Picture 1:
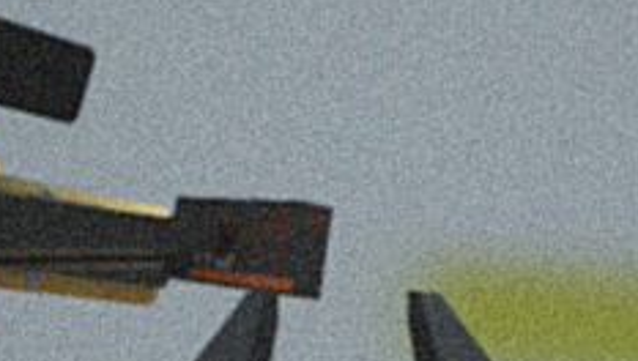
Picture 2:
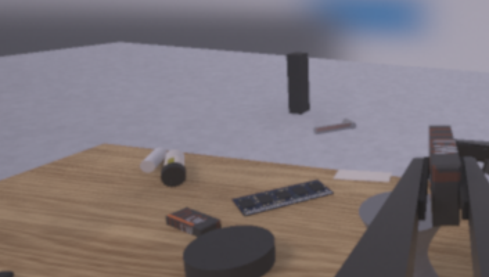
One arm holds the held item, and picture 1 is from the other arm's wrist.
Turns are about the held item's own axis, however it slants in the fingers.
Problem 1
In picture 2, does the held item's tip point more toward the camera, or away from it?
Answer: away
